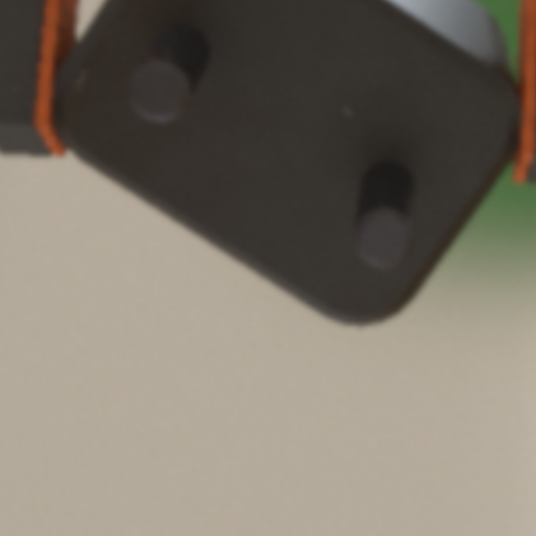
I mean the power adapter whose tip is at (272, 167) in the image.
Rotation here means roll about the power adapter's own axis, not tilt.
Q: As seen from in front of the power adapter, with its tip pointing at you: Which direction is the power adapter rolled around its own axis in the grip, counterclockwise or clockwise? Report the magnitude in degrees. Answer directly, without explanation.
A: 31° clockwise
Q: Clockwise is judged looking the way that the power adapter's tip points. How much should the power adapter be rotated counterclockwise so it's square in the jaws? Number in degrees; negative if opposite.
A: -31
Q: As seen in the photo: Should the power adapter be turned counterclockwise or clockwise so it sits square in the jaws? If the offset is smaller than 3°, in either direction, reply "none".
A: Counterclockwise
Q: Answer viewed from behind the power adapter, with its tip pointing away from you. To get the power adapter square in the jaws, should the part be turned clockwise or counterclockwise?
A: Clockwise
